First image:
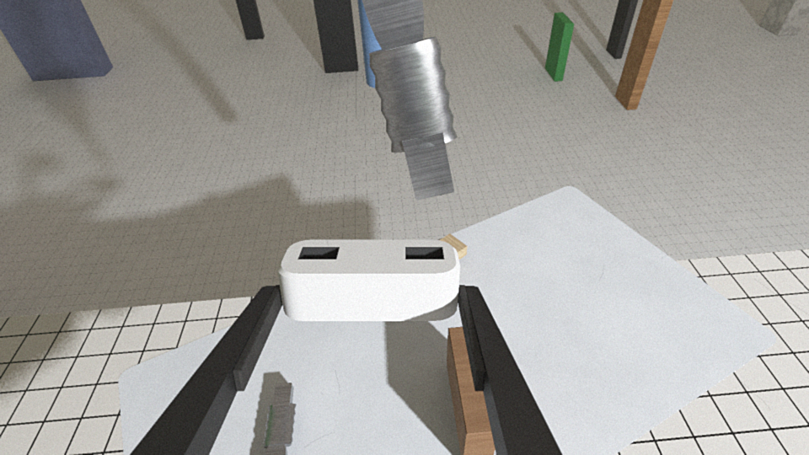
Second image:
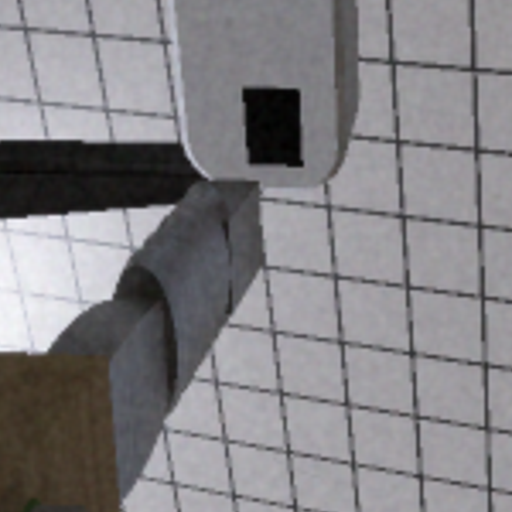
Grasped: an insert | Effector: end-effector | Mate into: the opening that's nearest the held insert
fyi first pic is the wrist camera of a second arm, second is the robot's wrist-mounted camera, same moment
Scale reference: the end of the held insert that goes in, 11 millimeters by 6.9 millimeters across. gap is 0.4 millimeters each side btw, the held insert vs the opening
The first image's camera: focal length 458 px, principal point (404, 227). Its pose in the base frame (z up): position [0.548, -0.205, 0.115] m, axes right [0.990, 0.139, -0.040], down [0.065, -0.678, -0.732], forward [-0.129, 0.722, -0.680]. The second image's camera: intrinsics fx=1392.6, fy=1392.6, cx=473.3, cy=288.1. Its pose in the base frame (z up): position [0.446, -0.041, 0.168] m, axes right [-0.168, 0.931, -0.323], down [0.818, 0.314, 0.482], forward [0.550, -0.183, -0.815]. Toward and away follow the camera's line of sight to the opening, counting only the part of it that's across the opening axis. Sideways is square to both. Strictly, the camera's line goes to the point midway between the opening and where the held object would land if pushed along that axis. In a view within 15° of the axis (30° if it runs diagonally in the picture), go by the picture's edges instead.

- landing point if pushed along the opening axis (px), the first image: (432, 255)
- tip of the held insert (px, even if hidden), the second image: (234, 221)
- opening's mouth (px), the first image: (424, 253)
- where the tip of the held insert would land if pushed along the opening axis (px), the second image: (264, 142)
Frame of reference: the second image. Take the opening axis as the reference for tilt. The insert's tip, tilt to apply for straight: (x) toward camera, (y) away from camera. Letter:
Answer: x
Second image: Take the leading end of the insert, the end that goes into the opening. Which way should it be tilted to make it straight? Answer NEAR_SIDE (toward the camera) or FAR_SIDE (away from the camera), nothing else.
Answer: NEAR_SIDE
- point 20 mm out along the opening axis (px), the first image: (425, 193)
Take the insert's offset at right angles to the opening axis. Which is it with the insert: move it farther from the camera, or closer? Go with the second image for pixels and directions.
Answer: Move it closer to the camera, 2.7 mm.
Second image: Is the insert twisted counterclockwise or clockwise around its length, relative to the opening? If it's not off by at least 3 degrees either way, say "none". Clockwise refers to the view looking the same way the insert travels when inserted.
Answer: none
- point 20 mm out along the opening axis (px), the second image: (245, 201)
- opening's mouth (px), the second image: (273, 127)
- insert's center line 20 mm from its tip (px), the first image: (419, 124)
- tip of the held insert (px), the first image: (434, 191)
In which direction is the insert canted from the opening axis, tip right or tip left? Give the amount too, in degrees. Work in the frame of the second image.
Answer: 5.4 degrees right
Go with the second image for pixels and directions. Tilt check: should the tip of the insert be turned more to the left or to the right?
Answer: left
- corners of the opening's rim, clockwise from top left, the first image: (405, 246), (442, 246), (444, 259), (405, 259)
